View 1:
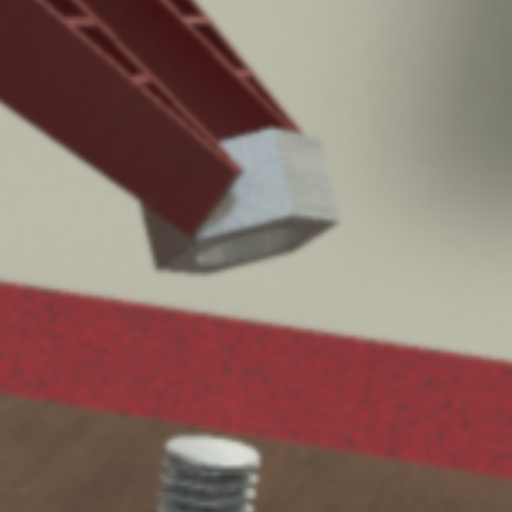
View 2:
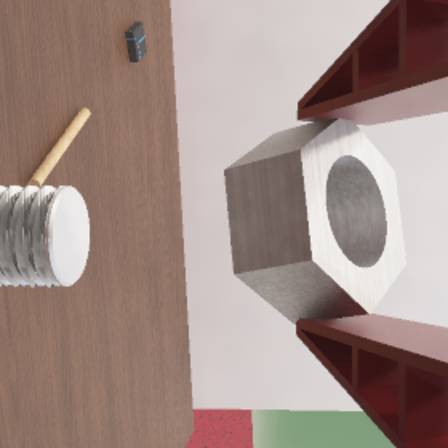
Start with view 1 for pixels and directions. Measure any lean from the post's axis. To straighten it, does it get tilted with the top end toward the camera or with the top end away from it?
Top toward
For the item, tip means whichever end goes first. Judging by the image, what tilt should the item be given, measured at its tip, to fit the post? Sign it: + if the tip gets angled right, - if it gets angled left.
-21°
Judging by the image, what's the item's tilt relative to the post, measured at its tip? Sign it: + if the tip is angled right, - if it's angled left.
21°
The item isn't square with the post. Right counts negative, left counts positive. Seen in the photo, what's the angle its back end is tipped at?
21°
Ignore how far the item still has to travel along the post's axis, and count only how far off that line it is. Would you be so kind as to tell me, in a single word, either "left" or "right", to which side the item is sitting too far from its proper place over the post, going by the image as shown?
right
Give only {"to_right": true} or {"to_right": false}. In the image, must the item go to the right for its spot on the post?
{"to_right": false}
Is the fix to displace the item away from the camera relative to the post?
No
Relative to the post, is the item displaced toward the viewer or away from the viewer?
Away from the viewer
